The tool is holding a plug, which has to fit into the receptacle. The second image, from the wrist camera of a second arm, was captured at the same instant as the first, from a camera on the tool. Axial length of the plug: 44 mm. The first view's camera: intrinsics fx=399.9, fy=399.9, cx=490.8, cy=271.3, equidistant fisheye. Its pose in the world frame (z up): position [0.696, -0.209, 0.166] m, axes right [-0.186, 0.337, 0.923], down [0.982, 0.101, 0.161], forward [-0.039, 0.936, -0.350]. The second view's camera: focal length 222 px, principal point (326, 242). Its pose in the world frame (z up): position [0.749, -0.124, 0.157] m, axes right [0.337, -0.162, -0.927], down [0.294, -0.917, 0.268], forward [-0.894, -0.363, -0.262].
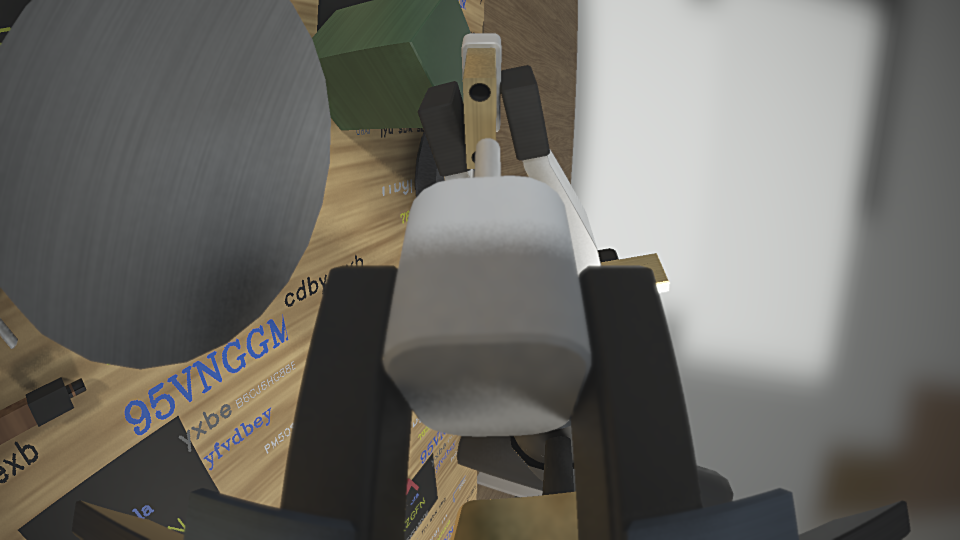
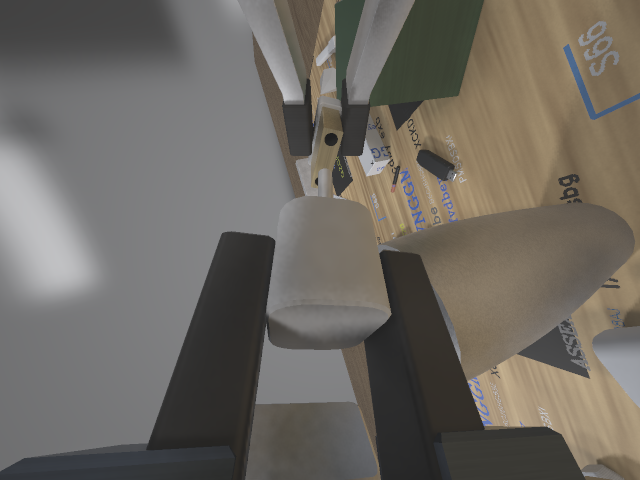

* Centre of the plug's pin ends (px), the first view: (491, 186)
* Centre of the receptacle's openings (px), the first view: (480, 126)
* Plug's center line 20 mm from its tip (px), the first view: (491, 262)
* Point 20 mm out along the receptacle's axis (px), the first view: (478, 178)
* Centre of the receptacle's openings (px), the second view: (325, 162)
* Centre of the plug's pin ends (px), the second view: (320, 197)
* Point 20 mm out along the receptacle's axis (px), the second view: (327, 193)
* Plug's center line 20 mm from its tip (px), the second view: (321, 244)
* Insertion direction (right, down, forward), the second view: [-0.04, -0.77, 0.63]
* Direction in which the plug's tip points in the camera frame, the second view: [-0.03, -0.80, 0.60]
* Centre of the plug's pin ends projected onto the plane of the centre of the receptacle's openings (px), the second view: (319, 161)
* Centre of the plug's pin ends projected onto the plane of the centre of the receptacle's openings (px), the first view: (491, 126)
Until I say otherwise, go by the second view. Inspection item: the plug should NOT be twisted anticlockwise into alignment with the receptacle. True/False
True
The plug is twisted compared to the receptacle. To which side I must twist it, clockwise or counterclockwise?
Clockwise
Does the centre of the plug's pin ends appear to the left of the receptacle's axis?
Yes
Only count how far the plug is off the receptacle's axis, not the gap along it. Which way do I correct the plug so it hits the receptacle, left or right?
right
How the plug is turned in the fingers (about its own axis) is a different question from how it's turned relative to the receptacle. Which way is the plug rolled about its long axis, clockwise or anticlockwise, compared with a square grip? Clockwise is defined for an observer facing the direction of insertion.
Anticlockwise
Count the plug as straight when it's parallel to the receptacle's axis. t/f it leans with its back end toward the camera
false
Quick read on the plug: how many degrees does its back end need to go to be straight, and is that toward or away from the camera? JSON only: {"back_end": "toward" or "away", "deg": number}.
{"back_end": "toward", "deg": 2.1}
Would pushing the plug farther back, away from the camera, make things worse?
No
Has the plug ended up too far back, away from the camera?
No
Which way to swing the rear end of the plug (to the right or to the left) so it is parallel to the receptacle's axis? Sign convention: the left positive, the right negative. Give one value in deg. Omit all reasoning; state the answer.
-0.7
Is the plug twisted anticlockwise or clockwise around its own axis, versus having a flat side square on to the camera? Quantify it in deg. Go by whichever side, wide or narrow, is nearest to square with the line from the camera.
Clockwise, 9.0°
